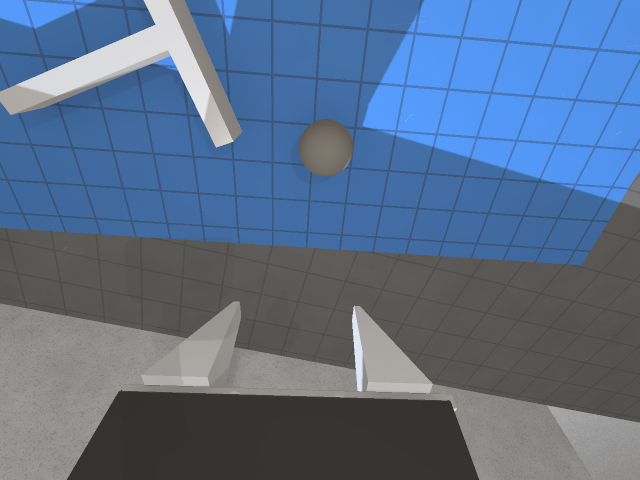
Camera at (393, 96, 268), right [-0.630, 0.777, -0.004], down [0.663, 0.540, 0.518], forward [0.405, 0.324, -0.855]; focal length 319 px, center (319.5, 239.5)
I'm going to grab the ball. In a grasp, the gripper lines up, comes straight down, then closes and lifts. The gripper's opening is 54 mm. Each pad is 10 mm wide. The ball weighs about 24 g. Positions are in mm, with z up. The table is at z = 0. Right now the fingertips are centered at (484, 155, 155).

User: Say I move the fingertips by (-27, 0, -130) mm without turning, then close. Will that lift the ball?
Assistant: No.

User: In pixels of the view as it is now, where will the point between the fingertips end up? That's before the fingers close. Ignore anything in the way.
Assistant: (327, 175)

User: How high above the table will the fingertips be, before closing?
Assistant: 25 mm
